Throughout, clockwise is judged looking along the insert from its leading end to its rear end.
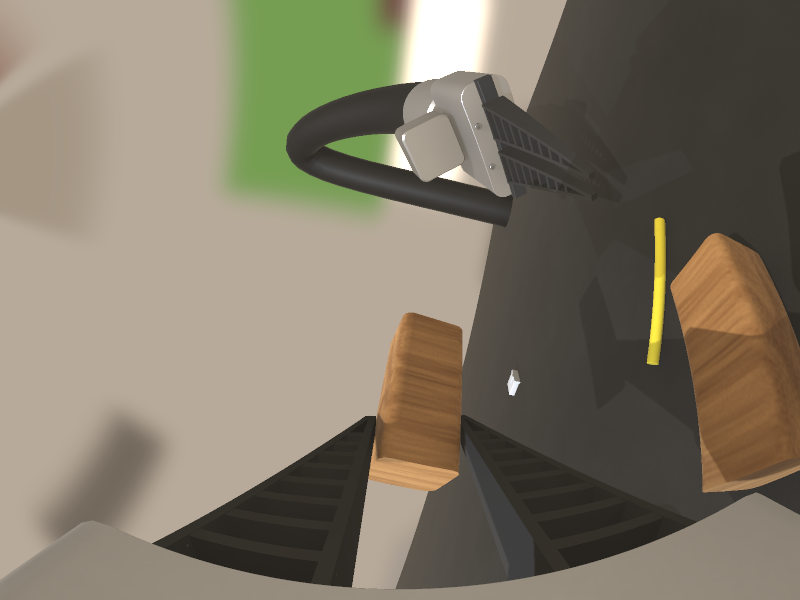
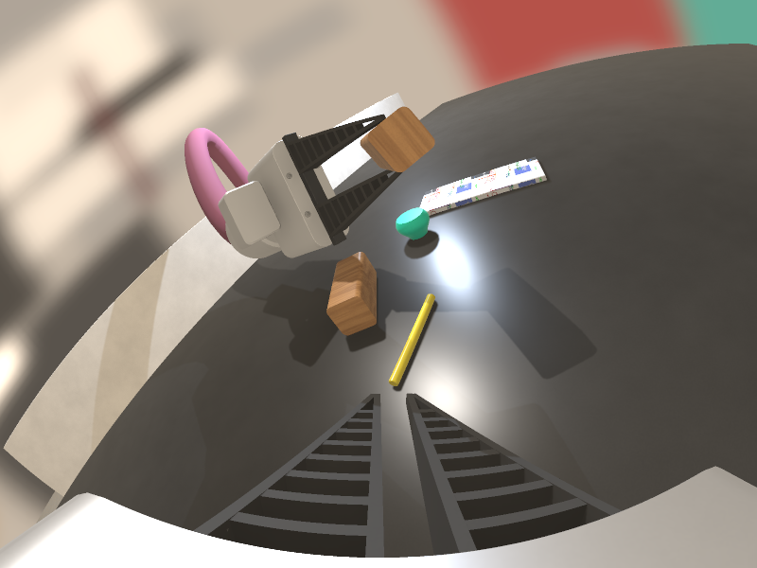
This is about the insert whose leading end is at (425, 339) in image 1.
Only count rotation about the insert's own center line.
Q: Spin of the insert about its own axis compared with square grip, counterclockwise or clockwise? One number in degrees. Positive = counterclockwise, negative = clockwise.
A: 17
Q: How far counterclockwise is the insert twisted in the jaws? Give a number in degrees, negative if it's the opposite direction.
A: 17
